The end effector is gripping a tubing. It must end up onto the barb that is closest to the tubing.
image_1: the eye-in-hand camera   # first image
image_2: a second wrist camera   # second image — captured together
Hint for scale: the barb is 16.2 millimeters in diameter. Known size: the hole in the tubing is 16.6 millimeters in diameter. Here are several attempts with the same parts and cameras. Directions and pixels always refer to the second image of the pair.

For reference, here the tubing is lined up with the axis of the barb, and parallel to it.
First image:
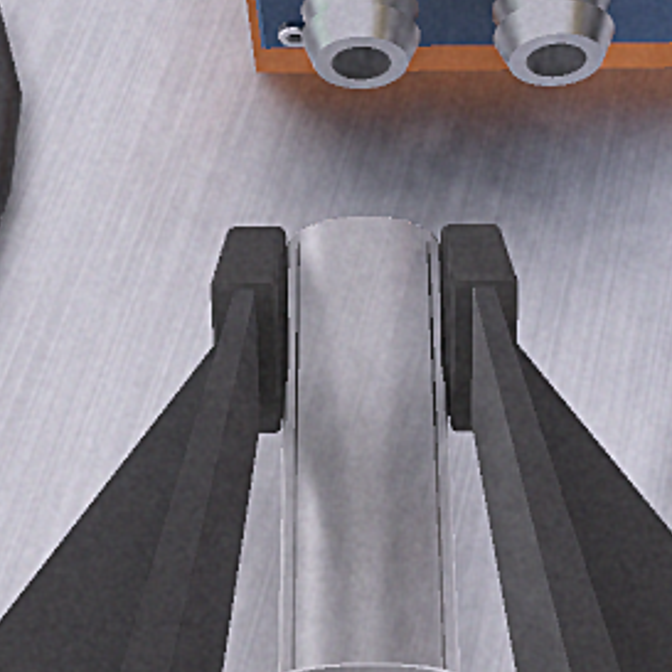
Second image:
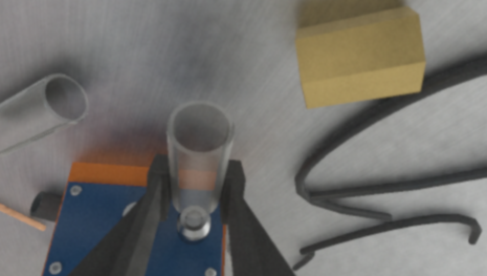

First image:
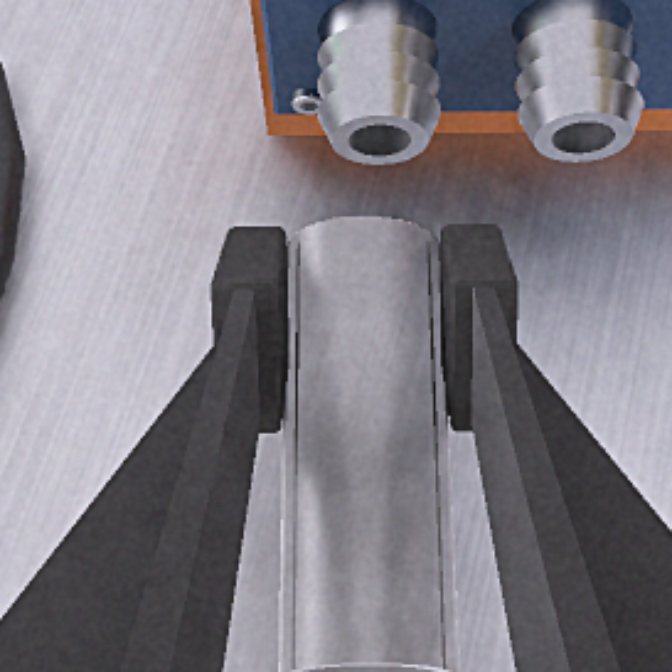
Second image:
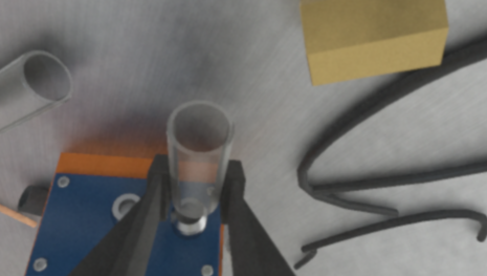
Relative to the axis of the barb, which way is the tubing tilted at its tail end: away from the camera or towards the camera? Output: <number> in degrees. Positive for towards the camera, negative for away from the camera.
0.0
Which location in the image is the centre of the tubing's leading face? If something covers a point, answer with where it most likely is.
(195, 195)
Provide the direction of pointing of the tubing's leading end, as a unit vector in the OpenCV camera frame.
[-0.15, 0.50, 0.86]

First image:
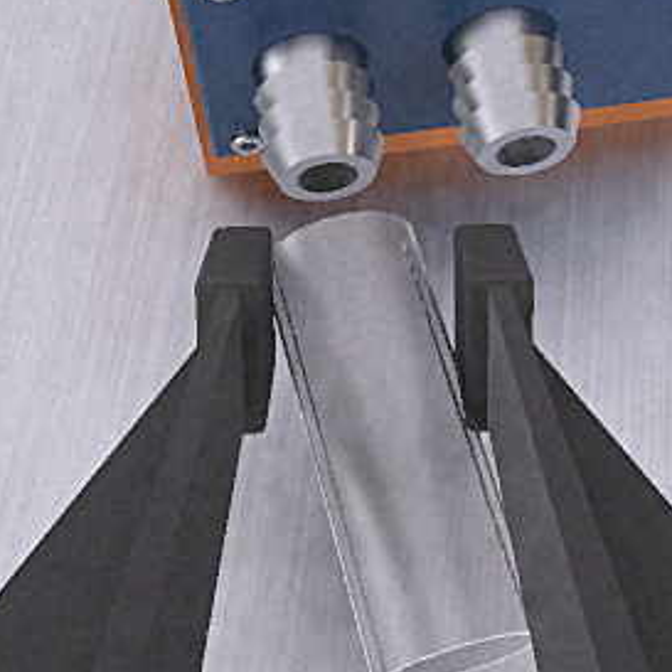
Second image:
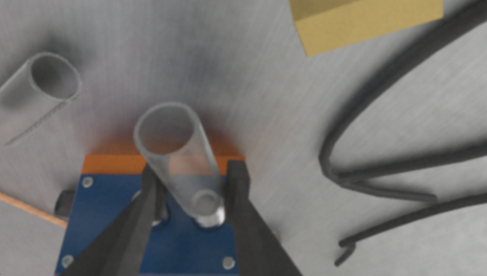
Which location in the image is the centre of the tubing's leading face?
(203, 195)
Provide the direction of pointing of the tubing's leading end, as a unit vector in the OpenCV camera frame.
[0.11, 0.49, 0.87]
